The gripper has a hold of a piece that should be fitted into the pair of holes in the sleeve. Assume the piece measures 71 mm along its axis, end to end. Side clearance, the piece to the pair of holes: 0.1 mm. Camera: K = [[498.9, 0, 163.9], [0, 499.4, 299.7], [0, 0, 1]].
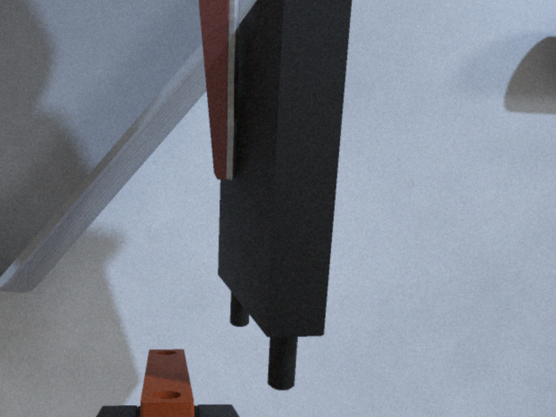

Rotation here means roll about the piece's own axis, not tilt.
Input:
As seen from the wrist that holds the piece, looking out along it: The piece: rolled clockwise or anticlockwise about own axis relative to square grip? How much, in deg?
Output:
19 degrees anticlockwise

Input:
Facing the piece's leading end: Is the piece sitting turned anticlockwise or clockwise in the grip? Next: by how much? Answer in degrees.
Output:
19 degrees clockwise

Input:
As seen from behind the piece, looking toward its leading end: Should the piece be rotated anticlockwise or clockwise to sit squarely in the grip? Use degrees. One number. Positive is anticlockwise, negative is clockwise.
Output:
-19
